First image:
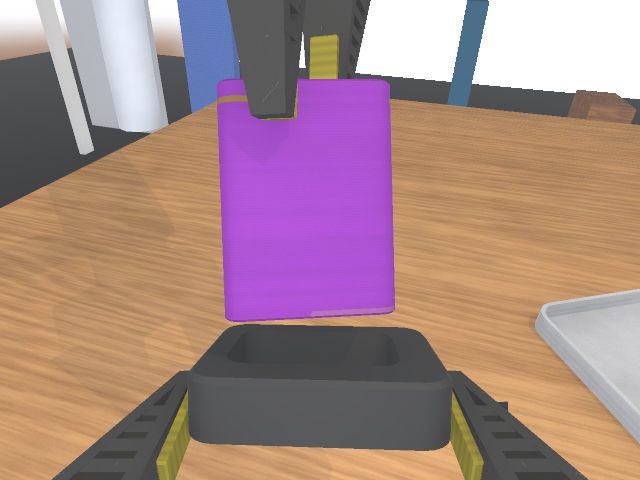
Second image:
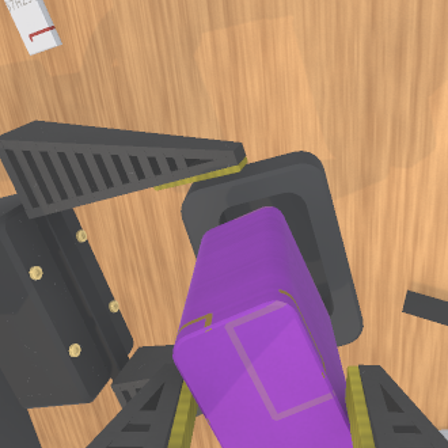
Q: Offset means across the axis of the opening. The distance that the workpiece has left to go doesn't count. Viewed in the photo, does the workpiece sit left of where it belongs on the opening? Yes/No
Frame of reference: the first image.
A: Yes
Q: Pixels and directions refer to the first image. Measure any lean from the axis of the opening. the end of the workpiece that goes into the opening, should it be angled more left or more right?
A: left
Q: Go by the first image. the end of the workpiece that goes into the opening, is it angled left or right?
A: right
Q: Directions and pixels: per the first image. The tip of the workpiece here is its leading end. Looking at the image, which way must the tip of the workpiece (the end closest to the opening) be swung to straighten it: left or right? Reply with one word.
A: left
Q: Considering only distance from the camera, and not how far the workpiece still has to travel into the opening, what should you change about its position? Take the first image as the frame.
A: Move it farther from the camera
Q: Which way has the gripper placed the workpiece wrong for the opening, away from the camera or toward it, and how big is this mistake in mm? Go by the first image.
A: Toward the camera, 3 mm.
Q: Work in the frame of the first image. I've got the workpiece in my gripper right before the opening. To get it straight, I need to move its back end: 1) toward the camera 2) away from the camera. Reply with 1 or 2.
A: 1
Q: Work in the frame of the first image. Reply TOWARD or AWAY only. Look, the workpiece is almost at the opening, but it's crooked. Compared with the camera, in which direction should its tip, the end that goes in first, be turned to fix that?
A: AWAY
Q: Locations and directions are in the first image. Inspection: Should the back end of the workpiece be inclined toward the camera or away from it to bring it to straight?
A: The back end should be inclined 3° toward the camera.
